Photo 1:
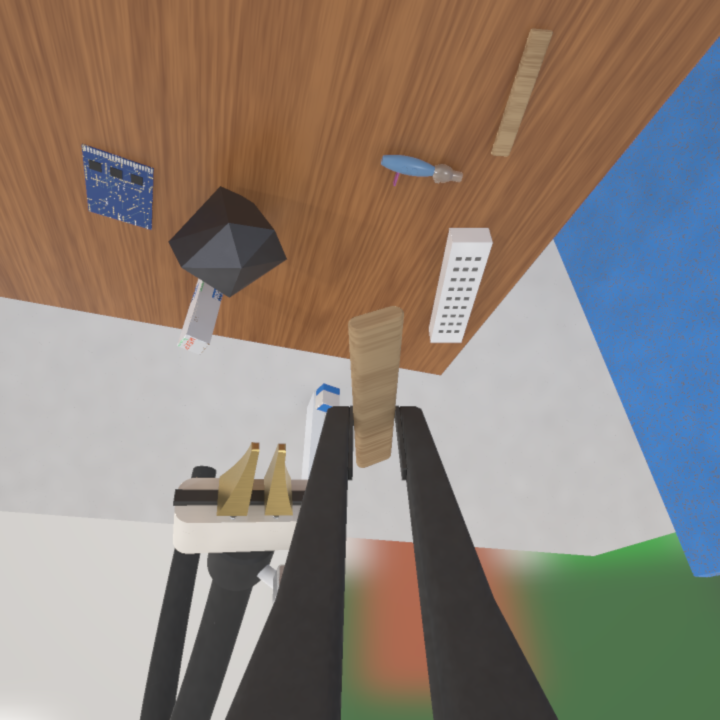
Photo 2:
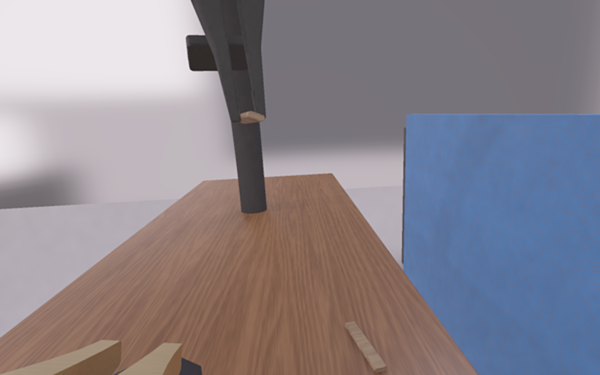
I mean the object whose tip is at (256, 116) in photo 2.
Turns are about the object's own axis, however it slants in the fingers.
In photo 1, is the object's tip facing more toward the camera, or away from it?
away

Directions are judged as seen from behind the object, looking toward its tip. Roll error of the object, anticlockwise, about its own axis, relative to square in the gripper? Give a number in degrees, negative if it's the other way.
21.4
